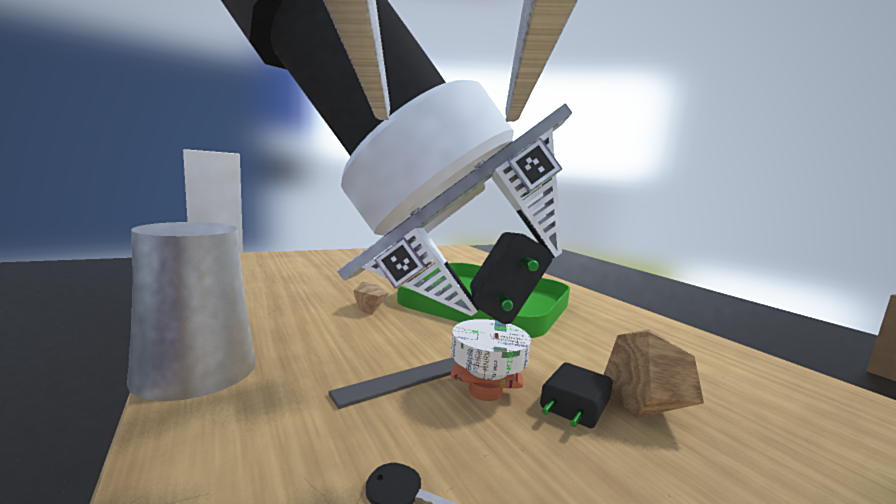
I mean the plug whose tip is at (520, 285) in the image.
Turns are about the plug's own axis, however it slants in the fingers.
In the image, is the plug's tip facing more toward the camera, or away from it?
toward
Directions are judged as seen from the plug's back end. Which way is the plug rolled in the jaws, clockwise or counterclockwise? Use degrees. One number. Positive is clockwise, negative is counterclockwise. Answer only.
22.0
